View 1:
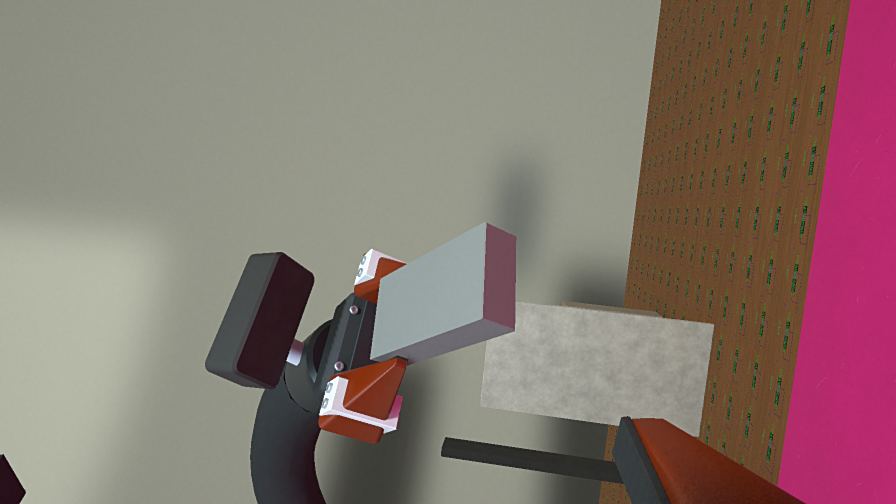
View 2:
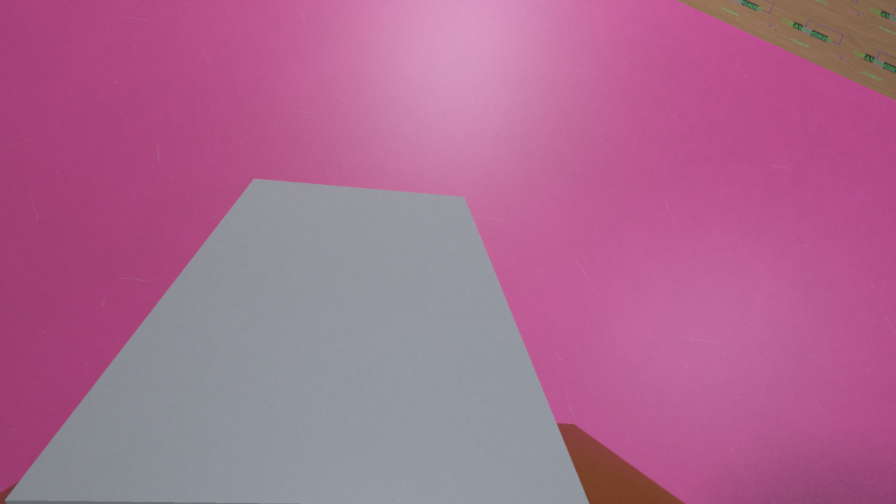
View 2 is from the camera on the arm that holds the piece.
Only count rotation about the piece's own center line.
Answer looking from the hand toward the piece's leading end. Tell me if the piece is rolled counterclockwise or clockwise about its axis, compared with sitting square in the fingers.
clockwise
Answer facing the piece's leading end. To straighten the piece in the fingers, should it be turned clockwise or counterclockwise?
clockwise
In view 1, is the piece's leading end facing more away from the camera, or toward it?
toward
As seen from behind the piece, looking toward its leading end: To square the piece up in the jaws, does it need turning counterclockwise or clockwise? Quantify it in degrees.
6 degrees counterclockwise
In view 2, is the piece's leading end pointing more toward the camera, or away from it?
away
